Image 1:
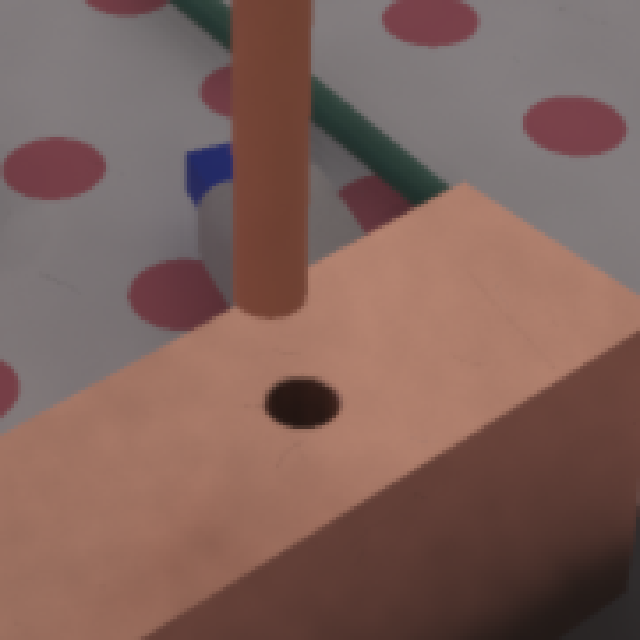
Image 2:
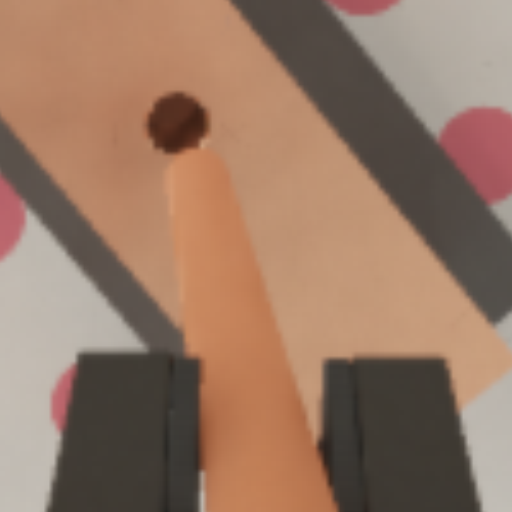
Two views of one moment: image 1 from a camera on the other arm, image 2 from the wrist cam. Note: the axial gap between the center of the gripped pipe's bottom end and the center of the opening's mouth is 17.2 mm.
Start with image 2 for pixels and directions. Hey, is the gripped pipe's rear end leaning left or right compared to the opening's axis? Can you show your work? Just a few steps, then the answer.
Leading end at (197, 179)
50 mm back along its center line: (221, 286)
If it were straight, that would be at (236, 286)
The difference has a component of 15.3 px left
At about 10.46 px/mm, that's 15.3 / 10.46 = 1.5 mm
Its rear end leans asin(1.5 / 50) = 2° that way, so its leading end points right
Answer: Left
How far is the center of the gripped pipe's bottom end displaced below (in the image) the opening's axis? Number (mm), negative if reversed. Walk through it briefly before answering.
Leading end at (197, 179), opening at (177, 125)
Gap along the axis ≈ 17.2 mm
Pushed straight in, it lands at (188, 153)
Its miss has a component of 28.0 px down in the image
Scale that way ≈ 7.22 px/mm
Offset = 28.0 / 7.22 = 3.9 mm
Answer: 3.9
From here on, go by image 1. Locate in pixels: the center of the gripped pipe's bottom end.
(269, 296)
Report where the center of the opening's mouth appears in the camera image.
(302, 402)
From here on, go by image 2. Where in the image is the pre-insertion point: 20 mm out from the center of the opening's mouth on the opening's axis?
(187, 153)
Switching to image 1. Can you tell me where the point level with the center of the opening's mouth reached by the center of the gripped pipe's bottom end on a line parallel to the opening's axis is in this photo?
(268, 411)
